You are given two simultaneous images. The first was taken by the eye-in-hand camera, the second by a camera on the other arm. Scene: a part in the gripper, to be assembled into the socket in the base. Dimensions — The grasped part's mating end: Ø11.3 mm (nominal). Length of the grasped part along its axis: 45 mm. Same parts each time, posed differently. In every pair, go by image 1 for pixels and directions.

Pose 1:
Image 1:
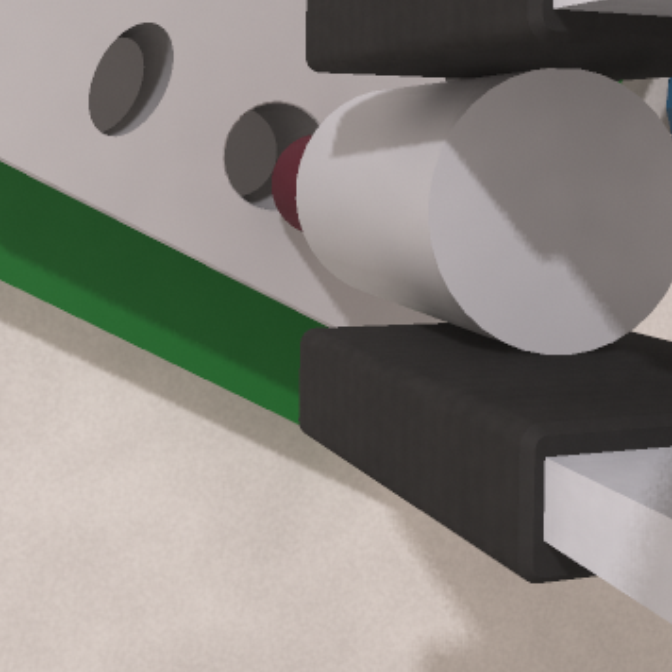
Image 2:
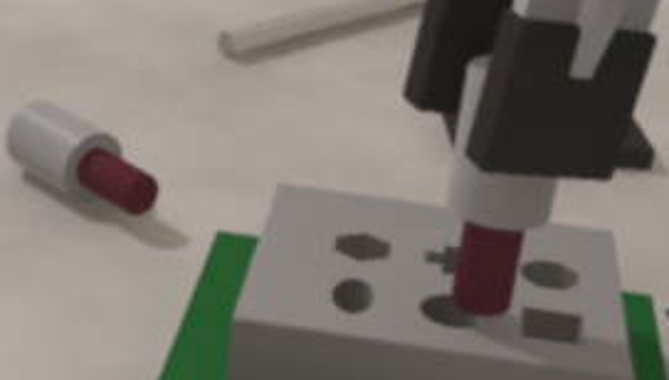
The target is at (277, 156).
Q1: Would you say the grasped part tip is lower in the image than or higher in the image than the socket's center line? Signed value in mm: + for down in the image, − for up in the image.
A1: 2
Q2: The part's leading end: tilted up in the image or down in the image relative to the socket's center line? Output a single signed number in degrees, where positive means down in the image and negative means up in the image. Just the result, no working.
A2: 2

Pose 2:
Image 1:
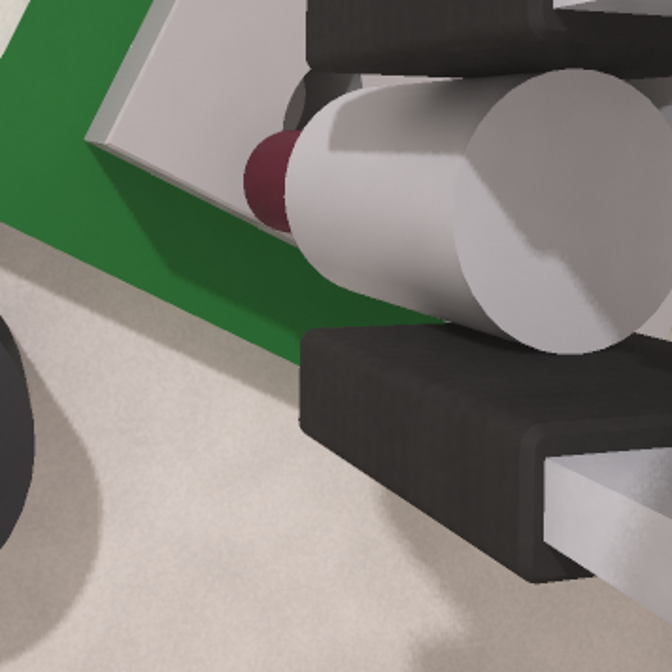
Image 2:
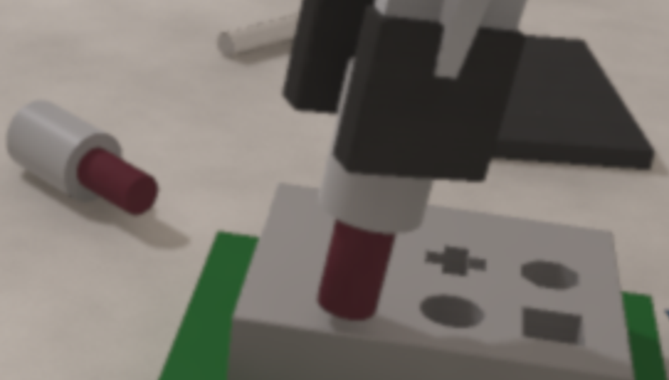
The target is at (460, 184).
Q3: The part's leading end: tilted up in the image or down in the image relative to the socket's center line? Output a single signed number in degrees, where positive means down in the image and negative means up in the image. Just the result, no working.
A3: 2
